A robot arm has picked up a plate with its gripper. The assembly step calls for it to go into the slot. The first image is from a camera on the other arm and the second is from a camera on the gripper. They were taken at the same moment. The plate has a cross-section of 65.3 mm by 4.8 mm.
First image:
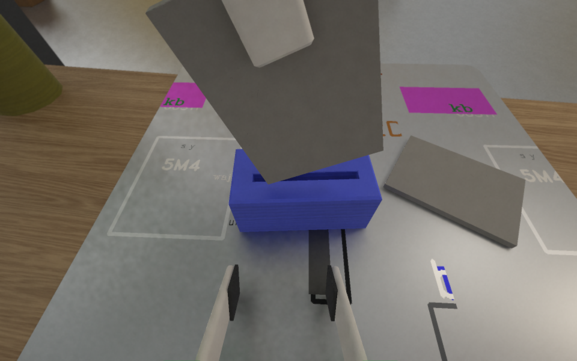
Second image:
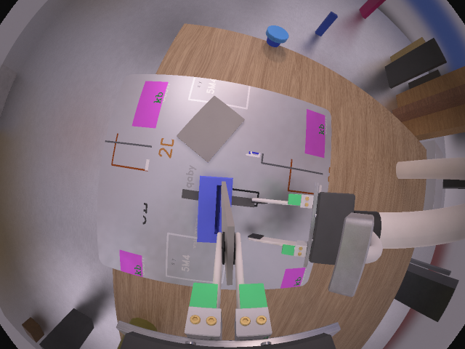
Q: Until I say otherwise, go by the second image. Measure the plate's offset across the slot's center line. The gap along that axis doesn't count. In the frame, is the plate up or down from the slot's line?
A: It's up from the line in the frame.
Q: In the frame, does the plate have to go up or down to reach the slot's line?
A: It has to go down in the frame.
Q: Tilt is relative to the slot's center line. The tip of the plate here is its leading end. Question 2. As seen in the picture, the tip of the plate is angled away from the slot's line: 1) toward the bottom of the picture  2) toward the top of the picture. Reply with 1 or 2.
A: 2
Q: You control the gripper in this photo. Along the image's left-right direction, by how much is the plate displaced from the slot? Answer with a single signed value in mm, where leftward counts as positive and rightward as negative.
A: -5.9 mm
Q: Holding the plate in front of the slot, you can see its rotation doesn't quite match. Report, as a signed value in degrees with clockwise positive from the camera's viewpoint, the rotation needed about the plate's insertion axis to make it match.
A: +5 degrees
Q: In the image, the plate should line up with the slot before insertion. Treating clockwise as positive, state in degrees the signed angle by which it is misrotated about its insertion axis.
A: -5°
